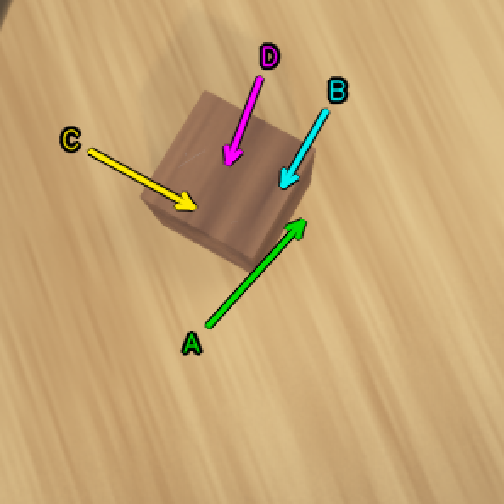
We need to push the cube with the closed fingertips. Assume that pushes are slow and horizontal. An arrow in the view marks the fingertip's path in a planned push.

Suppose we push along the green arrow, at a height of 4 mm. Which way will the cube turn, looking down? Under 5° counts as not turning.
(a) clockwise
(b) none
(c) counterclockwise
c
